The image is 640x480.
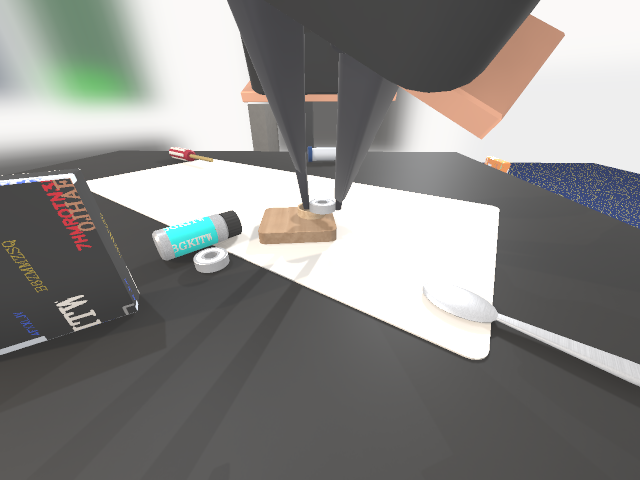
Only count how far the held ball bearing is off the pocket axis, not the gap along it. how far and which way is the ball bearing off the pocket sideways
10 mm right
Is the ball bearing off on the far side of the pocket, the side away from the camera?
No
